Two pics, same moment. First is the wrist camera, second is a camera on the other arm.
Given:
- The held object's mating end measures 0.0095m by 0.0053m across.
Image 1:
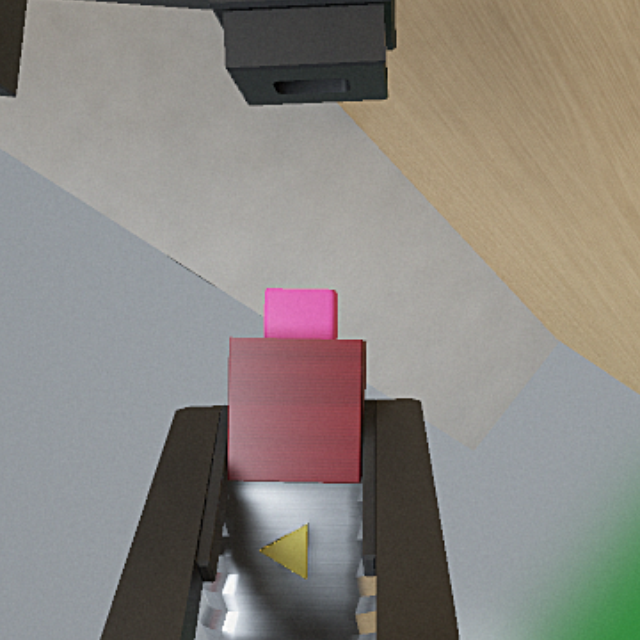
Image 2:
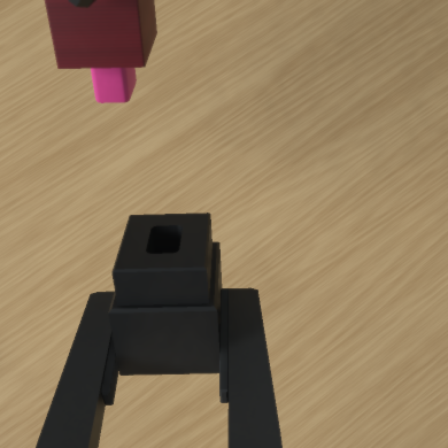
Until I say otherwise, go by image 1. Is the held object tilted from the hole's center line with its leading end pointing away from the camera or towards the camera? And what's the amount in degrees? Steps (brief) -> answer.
If it were straight, the held object would be seen about 85° from end-on
It's seen about 86° from end-on
Its back end leans 86 - 85 = 1° away from the camera, so its leading end points towards the camera
Answer: 1° towards

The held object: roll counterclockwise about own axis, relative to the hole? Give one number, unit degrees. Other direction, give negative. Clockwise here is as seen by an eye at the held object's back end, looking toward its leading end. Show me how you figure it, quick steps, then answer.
Across its leading end, its midline runs from (268, 289) to (335, 290)
Matched to the hole, that would run from (268, 289) to (335, 290)
So it's rolled about 0°
Answer: 0

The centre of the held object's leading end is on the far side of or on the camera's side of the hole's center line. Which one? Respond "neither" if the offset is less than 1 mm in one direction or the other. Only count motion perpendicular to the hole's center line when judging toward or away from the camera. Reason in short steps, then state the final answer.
Image 1: leading end at (301, 290), hole at (312, 86)
Image 2: leading end at (117, 92), hole at (164, 238)
Let g be the gap along the axis, d the offset away from image 1's camera, and s the offset to the right in image 1
s ≈ -2.6 mm
In image 1 it looks 25.9 mm out along the axis: 0.96 g + 0.29 d = 25.9
In image 2 it looks -4.9 mm across the axis (right is positive): 0.97 d + 0.25 s = -4.9
Solving: g = 28.3 mm, d = -4.4 mm
Answer: camera's side

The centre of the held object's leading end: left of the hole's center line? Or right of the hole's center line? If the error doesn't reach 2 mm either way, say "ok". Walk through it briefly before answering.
Leading end at (301, 290), hole at (312, 86)
Gap along the axis ≈ 28.4 mm
Pushed straight in, it lands at (292, 76)
Its miss has a component of 18.9 px left
Scale that way ≈ 7.39 px/mm
Offset = 18.9 / 7.39 = 2.6 mm
Answer: left
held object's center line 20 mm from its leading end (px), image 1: (299, 438)
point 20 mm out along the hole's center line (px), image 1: (318, 231)
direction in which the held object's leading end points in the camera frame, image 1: [0.02, -1.00, -0.05]
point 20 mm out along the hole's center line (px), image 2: (153, 137)
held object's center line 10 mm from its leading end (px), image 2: (107, 26)
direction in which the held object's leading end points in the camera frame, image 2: [0.02, 0.79, 0.61]
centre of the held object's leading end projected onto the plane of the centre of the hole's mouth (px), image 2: (138, 245)

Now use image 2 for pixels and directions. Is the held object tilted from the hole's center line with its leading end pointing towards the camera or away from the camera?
away

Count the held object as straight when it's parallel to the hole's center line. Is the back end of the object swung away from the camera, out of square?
No
